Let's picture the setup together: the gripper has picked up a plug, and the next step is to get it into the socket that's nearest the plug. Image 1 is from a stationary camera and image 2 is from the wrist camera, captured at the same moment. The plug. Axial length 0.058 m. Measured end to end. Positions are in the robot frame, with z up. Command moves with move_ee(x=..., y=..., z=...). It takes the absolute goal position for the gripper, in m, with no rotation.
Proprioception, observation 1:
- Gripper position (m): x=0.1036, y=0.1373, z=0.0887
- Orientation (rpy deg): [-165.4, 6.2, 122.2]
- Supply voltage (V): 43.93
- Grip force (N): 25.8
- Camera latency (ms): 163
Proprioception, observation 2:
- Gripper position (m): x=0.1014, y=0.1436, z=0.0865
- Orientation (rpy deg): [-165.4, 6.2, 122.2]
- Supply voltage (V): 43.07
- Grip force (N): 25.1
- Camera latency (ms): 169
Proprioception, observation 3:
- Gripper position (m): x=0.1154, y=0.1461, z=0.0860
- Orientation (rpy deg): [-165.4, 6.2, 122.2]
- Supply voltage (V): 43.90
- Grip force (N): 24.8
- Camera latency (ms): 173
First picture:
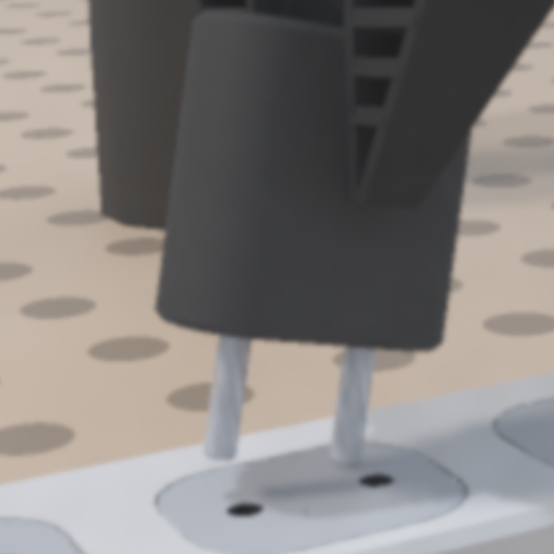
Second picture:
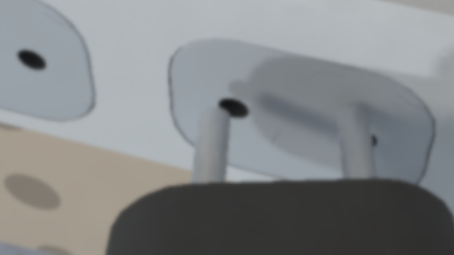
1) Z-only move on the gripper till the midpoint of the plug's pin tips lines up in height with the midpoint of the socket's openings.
move_ee(x=0.1154, y=0.1461, z=0.0830)
